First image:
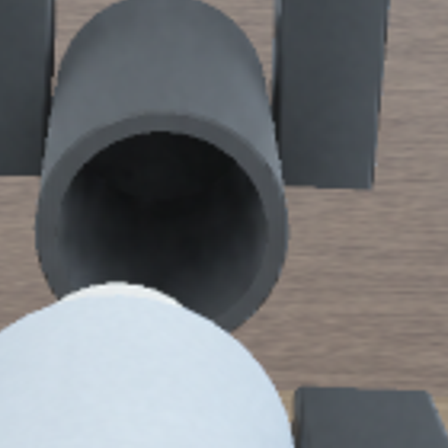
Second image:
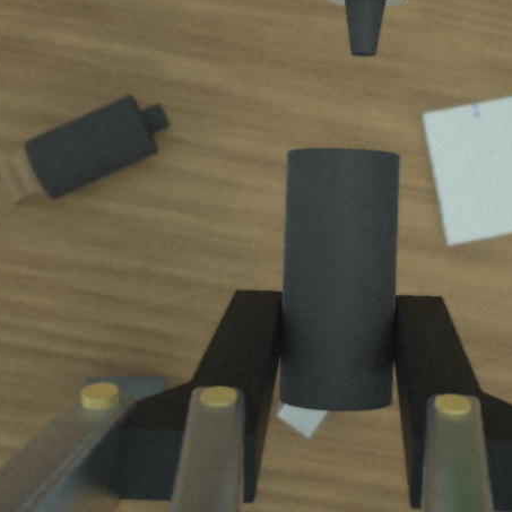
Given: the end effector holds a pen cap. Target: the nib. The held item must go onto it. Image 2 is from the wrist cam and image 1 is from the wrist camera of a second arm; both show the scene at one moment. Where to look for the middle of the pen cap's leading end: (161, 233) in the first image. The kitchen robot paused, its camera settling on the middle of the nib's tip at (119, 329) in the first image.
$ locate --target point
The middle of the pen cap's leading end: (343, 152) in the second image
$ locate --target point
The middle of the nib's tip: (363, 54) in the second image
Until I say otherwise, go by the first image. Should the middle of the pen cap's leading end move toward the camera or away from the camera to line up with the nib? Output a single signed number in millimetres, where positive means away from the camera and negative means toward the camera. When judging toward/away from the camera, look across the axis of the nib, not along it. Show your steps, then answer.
The first image: leading end at (161, 233), nib at (119, 329)
The second image: leading end at (343, 152), nib at (363, 54)
Let g be the gap along the axis, d the offset away from the first image's camera, and s the offset to the right in the first image
s ≈ 3.0 mm
In the first image it looks 7.5 mm out along the axis: 0.33 g - 0.94 d + 0.02 s = 7.5
In the second image it looks 17.1 mm out along the axis: 0.98 g + 0.18 d - 0.01 s = 17.1
Solving: g = 17.8 mm, d = -1.7 mm
=> 1.7
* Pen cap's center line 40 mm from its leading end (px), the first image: (160, 103)
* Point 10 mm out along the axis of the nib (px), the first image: (121, 285)
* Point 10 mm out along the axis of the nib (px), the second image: (361, 110)
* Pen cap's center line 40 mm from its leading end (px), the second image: (336, 383)
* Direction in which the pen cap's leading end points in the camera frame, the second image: [0.03, -1.00, 0.04]
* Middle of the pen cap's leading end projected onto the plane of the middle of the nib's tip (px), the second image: (346, 51)
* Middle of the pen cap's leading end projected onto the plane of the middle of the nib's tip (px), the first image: (162, 307)
